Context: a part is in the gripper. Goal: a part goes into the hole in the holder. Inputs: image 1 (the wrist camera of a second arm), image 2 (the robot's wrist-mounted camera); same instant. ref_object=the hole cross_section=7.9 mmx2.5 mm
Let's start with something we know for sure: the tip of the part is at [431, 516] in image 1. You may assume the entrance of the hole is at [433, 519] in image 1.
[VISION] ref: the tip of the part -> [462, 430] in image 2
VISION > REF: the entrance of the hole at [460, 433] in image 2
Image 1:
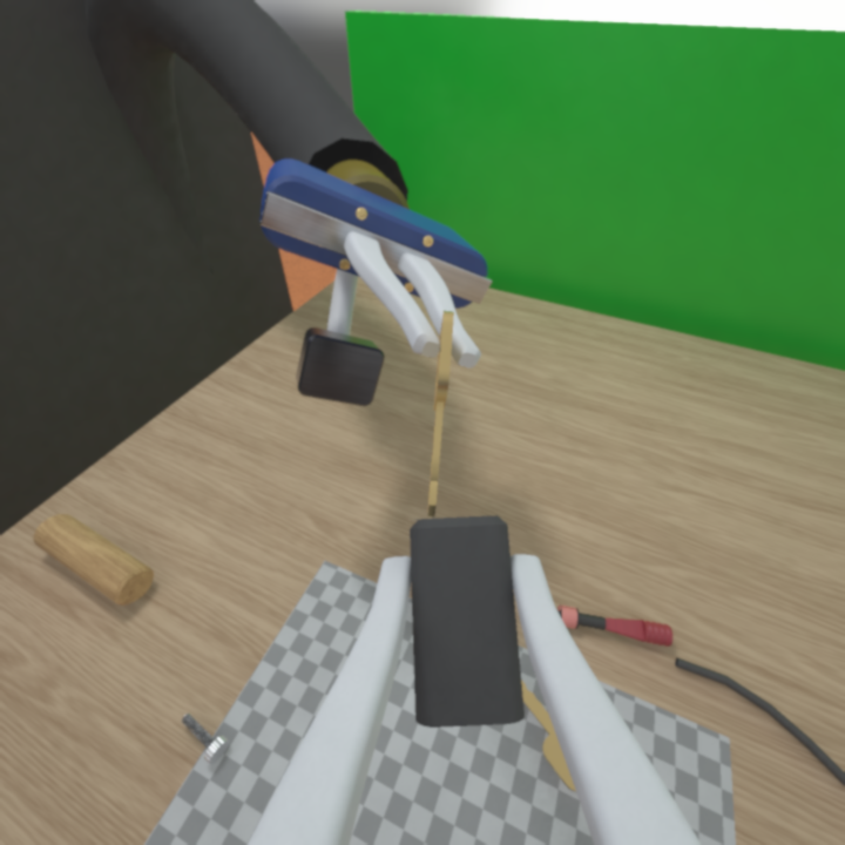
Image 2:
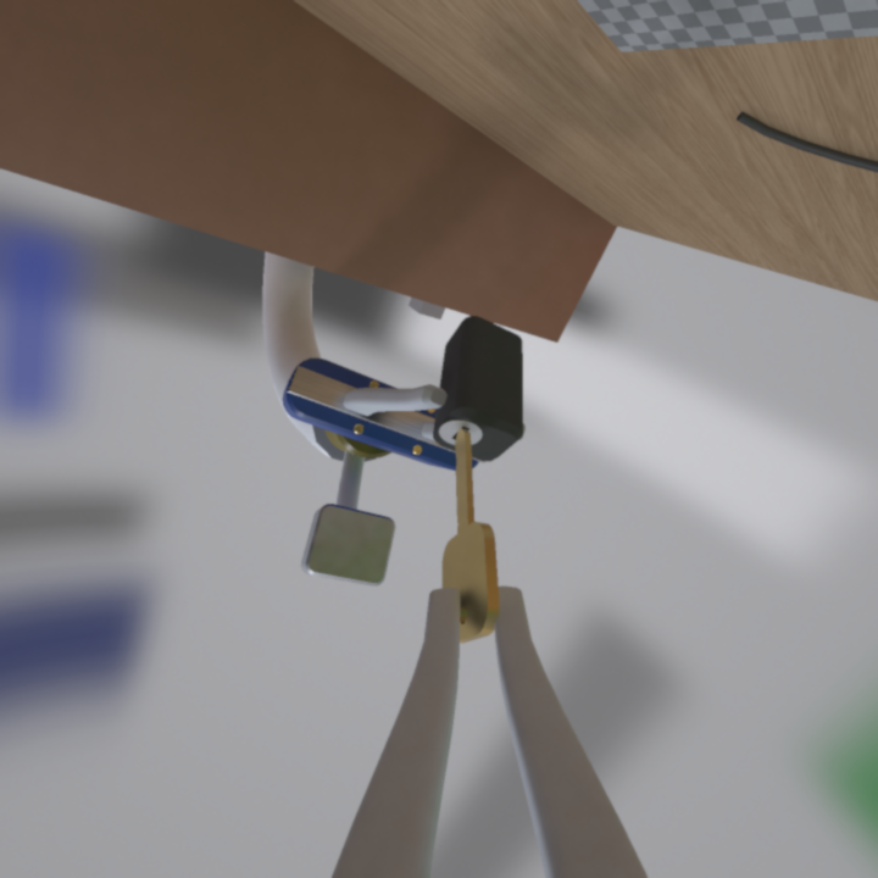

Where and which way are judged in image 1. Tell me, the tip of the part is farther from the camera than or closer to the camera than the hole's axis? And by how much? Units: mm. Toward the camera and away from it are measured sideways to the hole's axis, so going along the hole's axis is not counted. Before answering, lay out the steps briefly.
Image 1: tip at [431, 516], hole at [433, 519]
Image 2: tip at [462, 430], hole at [460, 433]
Let g be the gap along the axis, d the offset away from image 1's camera, and s the offset to the right in image 1
s ≈ -0.7 mm
In image 1 it looks 0.7 mm out along the axis: 1.0 g - 0.02 d = 0.7
In image 2 it looks -0.9 mm out along the axis: 0.81 g - 0.53 d + 0.24 s = -0.9
Solving: g = 0.8 mm, d = 2.5 mm
So: farther, 2.5 mm
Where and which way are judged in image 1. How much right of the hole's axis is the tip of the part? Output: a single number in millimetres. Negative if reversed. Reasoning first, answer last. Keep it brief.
Tip at [431, 516], hole at [433, 519]
Gap along the axis ≈ 0.8 mm
Pushed straight in, it lands at [431, 519]
Its miss has a component of 2.6 px left
Scale that way ≈ 3.71 px/mm
Offset = 2.6 / 3.71 = 0.7 mm
So: -0.7
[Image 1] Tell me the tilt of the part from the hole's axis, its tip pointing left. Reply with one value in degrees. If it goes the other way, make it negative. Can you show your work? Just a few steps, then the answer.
Tip at [431, 516]
50 mm back along its center line: [444, 346]
If it were straight, that would be at [423, 347]
The difference has a component of 20.7 px right
At about 3.3 px/mm, that's 20.7 / 3.3 = 6.3 mm
Its tail end leans asin(6.3 / 50) = 7° that way, so its tip points left
So: +7
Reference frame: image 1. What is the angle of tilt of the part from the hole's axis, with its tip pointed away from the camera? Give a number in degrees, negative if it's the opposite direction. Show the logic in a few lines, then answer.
Tip at [431, 516]
50 mm back along its center line: [444, 346]
If it were straight, that would be at [423, 347]
The difference has a component of 1.4 px closer to the camera
At about 1.35 px/mm, that's 1.4 / 1.35 = 1.0 mm
Its tail end leans asin(1.0 / 50) = 1° that way, so its tip points farther from the camera
So: +1
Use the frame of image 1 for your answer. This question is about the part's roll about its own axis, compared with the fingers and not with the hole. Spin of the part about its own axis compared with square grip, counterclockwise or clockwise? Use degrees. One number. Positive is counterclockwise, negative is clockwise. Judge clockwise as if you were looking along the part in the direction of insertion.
-27
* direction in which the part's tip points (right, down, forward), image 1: [-0.08, 0.97, -0.25]
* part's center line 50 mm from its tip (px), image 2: [468, 605]
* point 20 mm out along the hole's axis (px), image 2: [455, 490]
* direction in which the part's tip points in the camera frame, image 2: [-0.01, -0.84, 0.54]
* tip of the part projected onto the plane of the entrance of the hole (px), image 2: [462, 428]
